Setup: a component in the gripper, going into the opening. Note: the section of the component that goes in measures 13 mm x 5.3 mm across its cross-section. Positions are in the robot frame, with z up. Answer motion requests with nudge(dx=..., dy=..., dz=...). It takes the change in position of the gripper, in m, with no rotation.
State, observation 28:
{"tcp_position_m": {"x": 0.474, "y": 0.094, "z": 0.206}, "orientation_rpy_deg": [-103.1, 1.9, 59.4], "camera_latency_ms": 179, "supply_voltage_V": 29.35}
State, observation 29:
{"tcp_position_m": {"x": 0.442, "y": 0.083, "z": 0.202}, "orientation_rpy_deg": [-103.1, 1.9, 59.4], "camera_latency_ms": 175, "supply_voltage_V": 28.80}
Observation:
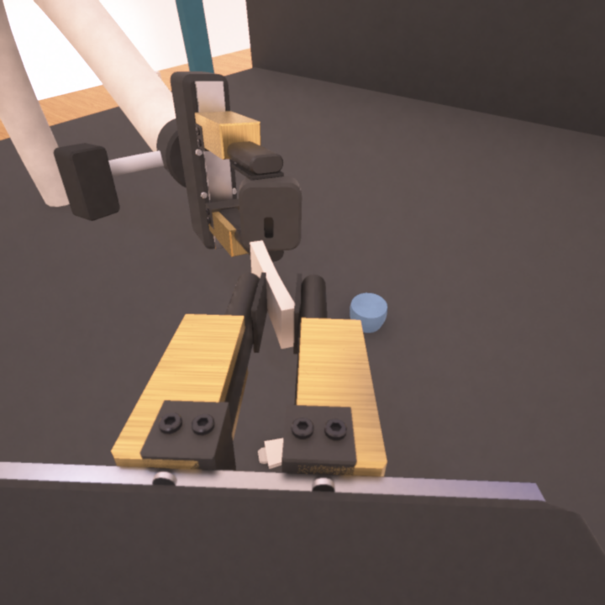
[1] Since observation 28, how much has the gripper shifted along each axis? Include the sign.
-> {"x": -0.032, "y": -0.011, "z": -0.004}
